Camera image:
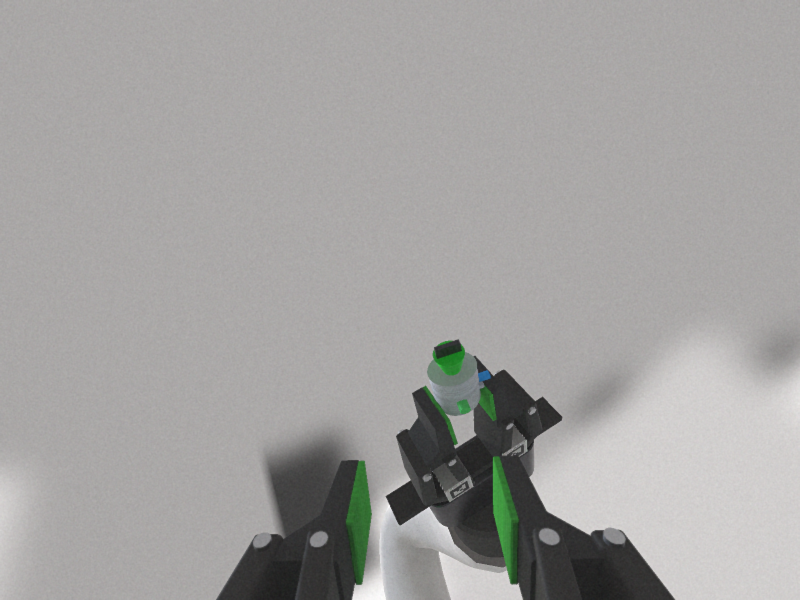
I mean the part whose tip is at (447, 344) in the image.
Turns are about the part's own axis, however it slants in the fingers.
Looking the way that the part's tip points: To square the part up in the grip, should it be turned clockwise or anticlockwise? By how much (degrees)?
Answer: Clockwise, 14°

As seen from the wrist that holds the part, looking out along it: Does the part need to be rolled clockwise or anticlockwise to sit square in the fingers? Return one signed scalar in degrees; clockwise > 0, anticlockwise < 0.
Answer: 14
